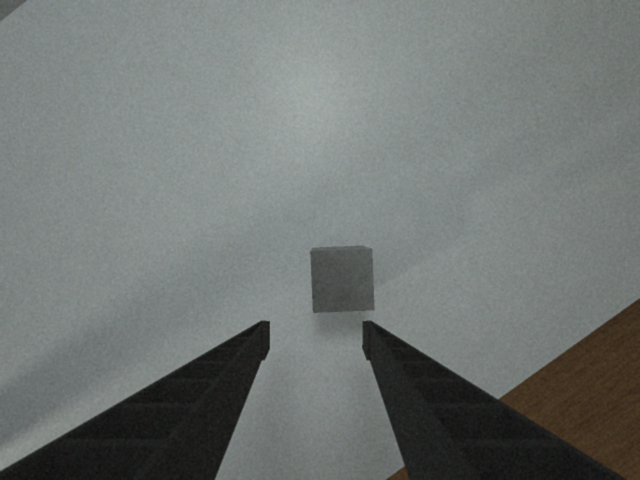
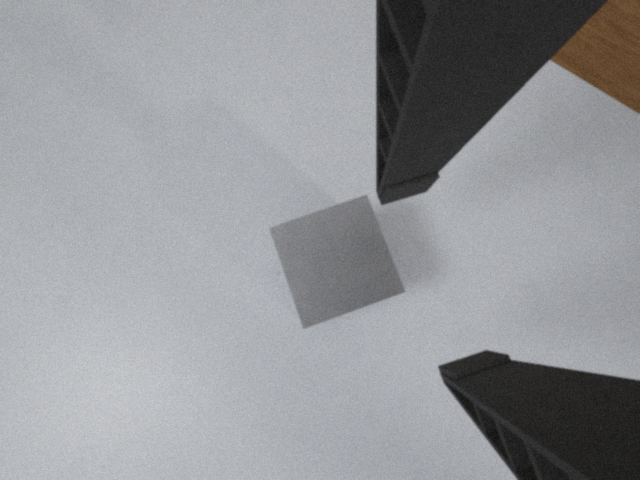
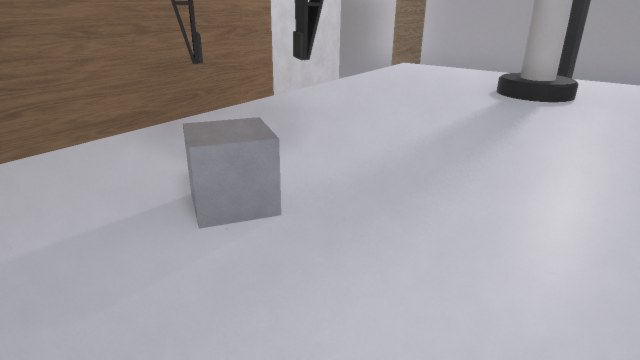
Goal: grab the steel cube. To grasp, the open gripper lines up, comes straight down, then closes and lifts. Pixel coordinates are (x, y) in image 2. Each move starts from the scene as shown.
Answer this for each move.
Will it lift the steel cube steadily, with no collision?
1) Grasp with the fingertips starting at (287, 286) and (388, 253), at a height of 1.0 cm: Yes.
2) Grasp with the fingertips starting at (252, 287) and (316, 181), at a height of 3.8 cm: No.
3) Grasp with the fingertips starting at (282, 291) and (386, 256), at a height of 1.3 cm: Yes.
